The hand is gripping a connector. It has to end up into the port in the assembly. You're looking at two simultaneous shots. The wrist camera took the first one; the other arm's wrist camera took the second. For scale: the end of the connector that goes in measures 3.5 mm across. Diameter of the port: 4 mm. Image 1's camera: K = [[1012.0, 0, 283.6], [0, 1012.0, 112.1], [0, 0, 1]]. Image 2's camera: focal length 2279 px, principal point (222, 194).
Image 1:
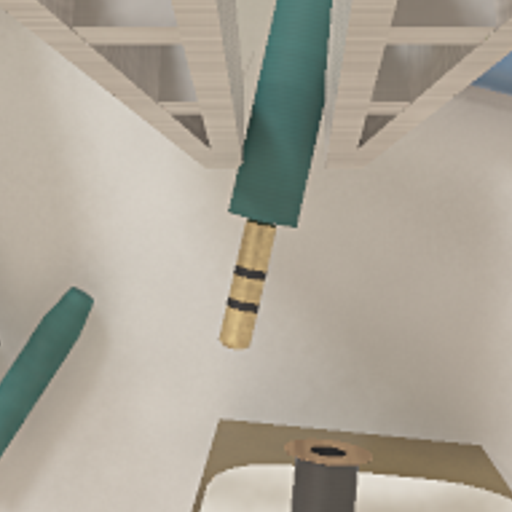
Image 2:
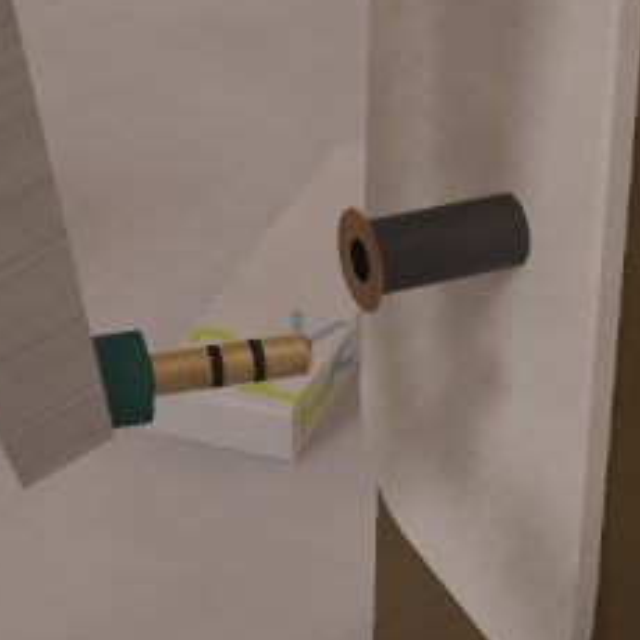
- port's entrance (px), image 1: (328, 451)
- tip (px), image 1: (233, 347)
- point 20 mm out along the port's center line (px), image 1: (345, 262)
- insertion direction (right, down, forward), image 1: [-0.10, 0.99, -0.06]
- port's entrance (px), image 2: (360, 260)
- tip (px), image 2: (309, 353)
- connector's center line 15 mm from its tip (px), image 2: (132, 378)
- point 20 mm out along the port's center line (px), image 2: (146, 304)
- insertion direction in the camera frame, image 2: [0.93, -0.18, 0.32]
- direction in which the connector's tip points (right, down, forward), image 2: [0.97, -0.12, 0.22]
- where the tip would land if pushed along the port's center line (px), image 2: (415, 330)
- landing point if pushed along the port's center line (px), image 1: (224, 438)
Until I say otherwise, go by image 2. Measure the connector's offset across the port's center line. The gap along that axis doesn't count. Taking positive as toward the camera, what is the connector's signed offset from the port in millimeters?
+8.8 mm
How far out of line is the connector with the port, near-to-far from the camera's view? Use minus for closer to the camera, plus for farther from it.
-8.8 mm
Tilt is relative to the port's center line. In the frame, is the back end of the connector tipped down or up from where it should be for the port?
up
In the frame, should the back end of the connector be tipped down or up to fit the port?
down
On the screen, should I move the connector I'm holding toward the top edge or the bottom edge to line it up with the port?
top
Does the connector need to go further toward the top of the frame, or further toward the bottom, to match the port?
Further toward the top
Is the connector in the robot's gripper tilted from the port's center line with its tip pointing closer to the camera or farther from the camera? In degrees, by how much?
closer, 6.1 degrees
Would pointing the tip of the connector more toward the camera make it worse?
Yes
